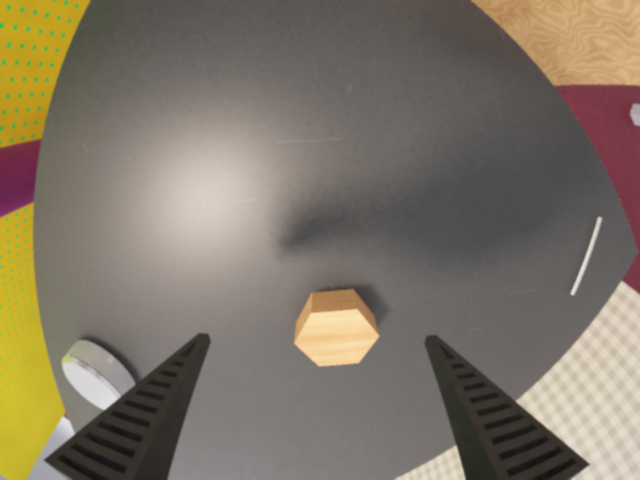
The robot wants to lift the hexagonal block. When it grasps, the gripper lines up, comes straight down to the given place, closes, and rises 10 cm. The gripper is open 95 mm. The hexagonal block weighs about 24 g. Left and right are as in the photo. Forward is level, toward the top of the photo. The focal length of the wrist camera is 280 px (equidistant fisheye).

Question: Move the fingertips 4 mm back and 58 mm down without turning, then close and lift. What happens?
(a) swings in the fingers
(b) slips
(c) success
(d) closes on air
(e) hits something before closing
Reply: d

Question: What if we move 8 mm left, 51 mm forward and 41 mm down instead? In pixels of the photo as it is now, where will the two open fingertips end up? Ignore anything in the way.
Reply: [205, 199] and [400, 199]

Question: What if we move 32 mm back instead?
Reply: [224, 382] and [411, 384]

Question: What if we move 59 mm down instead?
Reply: [240, 272] and [395, 274]

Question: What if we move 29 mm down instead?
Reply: [227, 300] and [408, 302]

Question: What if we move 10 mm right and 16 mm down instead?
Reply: [239, 316] and [434, 316]

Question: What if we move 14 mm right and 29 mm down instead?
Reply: [252, 301] and [432, 300]
